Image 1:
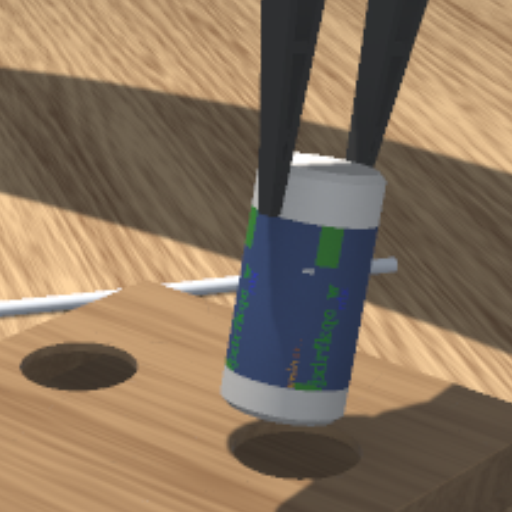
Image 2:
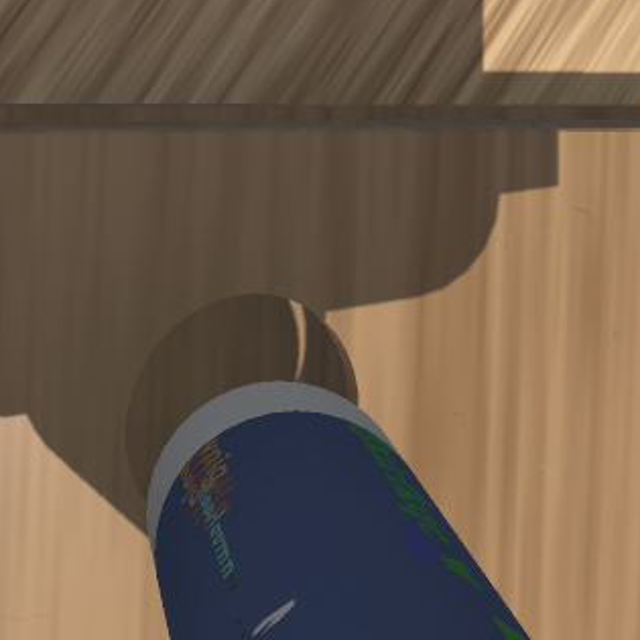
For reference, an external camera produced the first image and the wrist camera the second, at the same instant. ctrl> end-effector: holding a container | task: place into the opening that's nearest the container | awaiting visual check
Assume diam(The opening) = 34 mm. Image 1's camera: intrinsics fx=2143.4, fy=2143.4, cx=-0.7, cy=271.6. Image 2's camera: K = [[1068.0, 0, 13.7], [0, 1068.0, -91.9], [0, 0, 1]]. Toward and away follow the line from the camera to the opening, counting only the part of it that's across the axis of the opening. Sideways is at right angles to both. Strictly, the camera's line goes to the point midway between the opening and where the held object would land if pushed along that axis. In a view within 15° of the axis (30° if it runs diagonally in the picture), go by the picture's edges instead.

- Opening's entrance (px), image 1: (296, 449)
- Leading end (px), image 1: (280, 409)
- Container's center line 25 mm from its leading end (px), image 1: (296, 317)
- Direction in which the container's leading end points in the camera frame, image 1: [-0.14, 0.97, 0.21]
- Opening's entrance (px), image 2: (245, 420)
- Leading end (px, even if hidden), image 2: (275, 504)
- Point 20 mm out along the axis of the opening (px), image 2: (321, 501)
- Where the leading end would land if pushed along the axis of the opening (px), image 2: (241, 464)
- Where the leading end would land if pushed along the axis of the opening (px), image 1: (279, 442)

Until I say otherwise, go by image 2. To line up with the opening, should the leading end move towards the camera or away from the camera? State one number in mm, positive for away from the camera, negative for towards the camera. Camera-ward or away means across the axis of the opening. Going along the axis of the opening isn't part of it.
-4.1

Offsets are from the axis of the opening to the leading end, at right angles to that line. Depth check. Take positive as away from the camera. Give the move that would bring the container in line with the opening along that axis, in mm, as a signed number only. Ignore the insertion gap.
-4.1

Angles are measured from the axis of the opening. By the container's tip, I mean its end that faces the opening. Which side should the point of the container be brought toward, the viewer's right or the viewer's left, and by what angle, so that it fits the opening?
The viewer's left, 10°

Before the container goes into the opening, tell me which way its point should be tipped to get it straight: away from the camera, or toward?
Toward

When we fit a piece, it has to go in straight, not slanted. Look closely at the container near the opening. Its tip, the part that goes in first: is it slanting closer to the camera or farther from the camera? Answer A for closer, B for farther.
B

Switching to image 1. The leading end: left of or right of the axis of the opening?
Left

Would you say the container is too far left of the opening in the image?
Yes

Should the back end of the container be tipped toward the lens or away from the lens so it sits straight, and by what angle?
Toward the lens, 11°
